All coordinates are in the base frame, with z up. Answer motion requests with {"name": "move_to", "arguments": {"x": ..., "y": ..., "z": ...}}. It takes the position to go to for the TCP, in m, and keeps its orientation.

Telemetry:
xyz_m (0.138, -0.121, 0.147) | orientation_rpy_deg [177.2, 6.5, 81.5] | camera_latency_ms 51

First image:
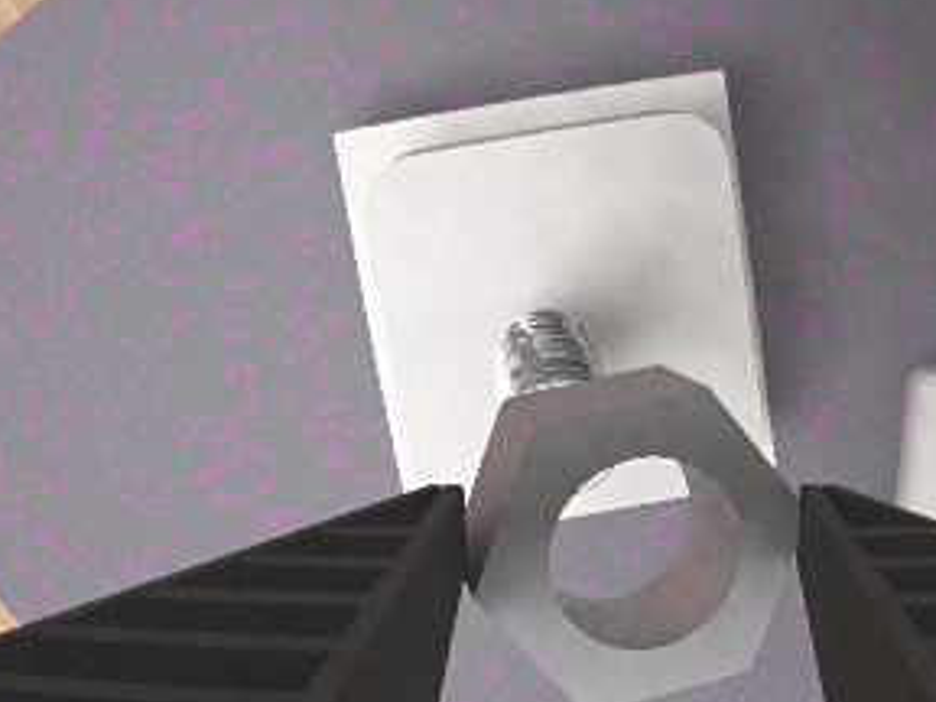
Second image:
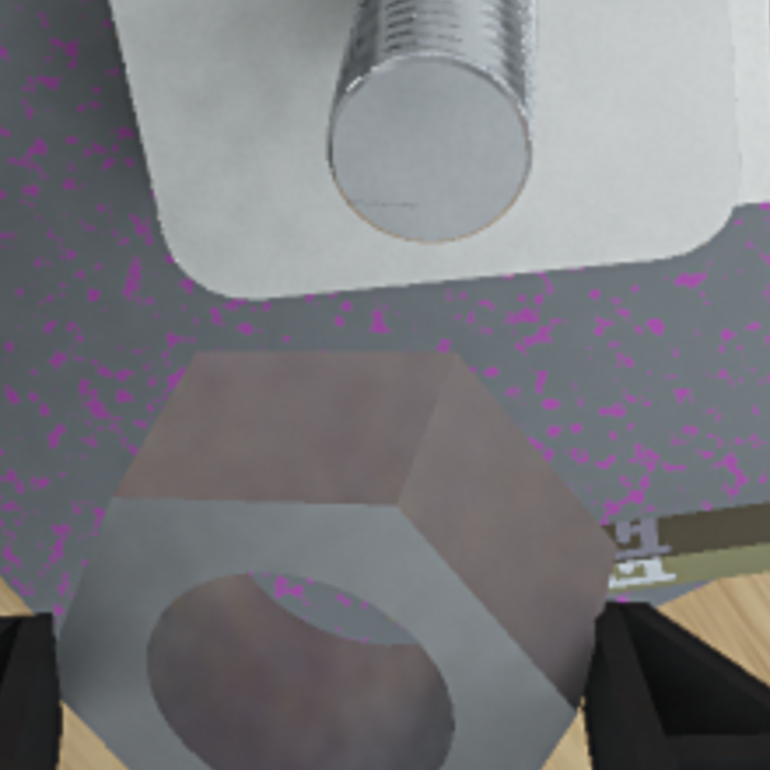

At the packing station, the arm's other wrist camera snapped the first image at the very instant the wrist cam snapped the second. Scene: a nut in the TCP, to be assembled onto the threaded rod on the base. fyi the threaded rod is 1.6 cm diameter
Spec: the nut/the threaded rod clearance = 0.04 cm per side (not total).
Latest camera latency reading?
51 ms
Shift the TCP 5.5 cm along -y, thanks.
{"name": "move_to", "arguments": {"x": 0.138, "y": -0.176, "z": 0.147}}
